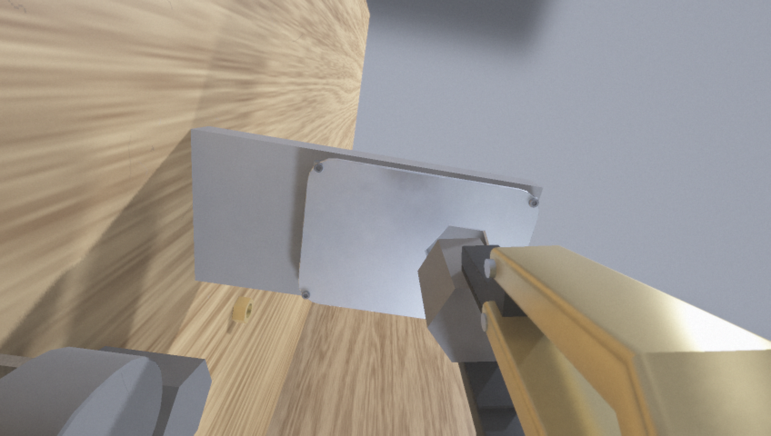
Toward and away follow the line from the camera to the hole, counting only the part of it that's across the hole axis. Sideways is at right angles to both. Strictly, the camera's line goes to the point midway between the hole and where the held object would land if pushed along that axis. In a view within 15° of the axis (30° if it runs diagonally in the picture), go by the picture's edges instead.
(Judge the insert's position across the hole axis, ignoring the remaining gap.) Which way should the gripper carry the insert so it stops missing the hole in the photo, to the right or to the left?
It should carry it to the right.
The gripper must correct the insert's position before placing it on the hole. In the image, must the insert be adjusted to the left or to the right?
To the right
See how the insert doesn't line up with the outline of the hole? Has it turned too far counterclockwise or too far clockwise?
counterclockwise
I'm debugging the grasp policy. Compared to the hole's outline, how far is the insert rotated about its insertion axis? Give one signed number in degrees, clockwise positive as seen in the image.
-12°
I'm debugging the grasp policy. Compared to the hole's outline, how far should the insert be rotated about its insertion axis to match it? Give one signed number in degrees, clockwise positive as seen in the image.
12°
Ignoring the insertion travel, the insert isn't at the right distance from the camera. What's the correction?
Move it farther from the camera.
